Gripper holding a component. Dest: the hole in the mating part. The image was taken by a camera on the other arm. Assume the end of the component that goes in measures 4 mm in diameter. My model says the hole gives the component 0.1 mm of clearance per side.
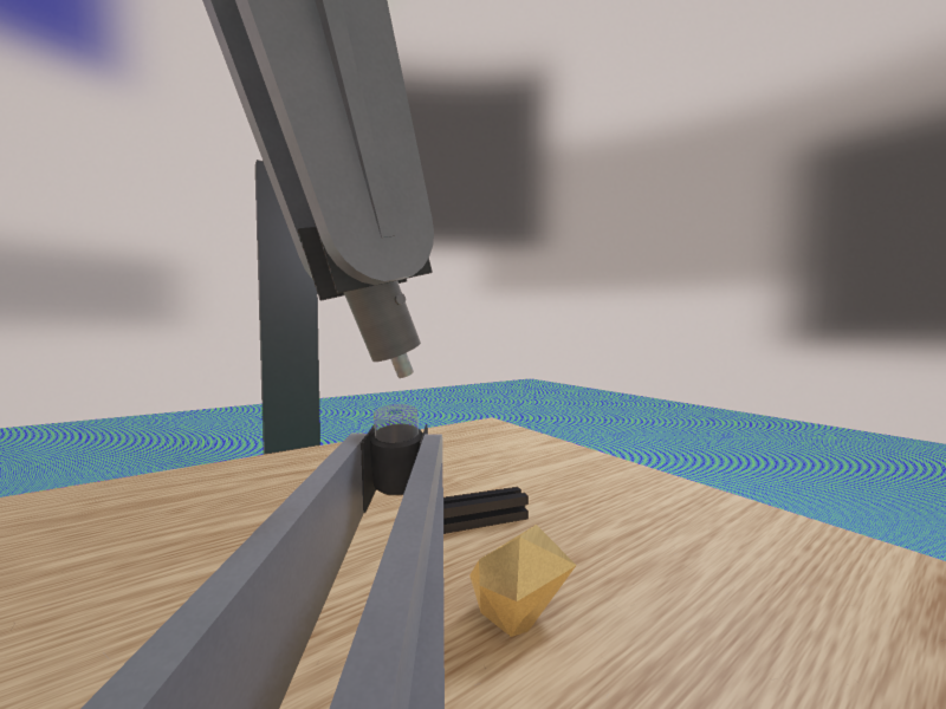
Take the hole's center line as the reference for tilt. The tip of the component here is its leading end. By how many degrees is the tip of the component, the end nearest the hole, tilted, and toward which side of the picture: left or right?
18° to the right
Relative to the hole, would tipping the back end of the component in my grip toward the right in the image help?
Yes
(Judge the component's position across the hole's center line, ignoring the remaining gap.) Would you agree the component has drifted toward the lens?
Yes
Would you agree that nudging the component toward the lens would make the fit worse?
Yes
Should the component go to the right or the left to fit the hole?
It should go to the left.
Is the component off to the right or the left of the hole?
It's off to the right.
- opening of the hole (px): (395, 411)
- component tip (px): (406, 374)
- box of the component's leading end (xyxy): [398, 371, 414, 378]
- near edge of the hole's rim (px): (395, 414)
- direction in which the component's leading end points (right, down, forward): [0.32, 0.91, 0.26]
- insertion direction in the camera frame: [0.01, 0.97, 0.23]
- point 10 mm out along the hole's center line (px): (394, 380)
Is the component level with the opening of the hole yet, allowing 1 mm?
no
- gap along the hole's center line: 18 mm
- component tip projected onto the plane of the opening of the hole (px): (409, 444)
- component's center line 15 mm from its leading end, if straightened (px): (403, 311)
